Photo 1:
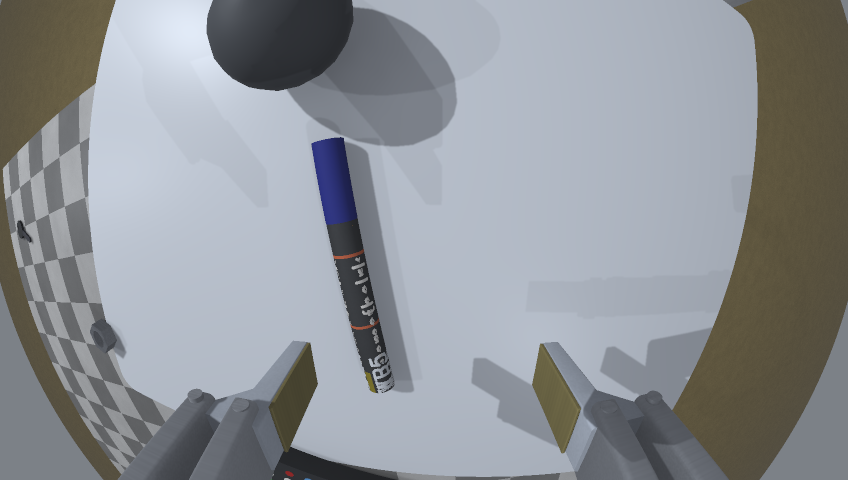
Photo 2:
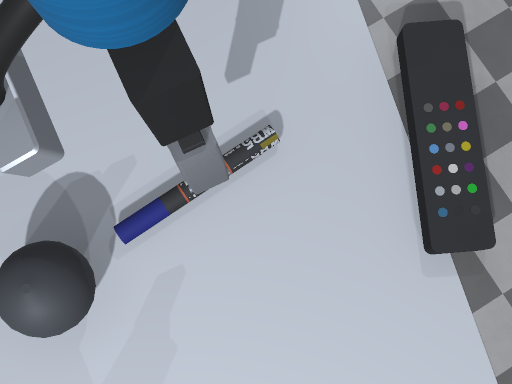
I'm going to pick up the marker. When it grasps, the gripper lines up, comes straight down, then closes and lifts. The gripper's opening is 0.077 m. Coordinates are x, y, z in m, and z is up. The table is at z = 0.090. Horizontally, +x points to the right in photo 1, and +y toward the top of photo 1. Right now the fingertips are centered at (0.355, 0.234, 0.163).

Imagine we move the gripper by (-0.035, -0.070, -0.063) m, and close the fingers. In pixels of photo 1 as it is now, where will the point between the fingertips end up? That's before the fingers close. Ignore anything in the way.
(367, 398)

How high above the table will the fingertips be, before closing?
0.010 m

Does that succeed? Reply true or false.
false

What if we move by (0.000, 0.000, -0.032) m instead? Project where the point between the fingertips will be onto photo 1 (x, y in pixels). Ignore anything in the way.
(425, 325)

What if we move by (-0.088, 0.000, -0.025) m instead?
(232, 321)

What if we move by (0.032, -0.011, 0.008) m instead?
(519, 404)

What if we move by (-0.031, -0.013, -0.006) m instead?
(342, 383)
